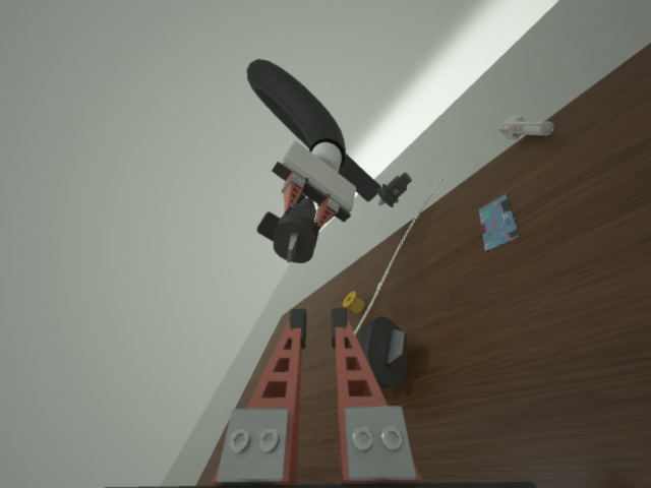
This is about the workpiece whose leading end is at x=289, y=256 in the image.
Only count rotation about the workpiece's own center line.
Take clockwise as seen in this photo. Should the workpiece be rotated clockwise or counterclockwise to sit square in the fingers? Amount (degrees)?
25.5 degrees clockwise
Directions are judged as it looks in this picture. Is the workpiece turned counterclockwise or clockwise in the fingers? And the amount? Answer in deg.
25.5 degrees counterclockwise
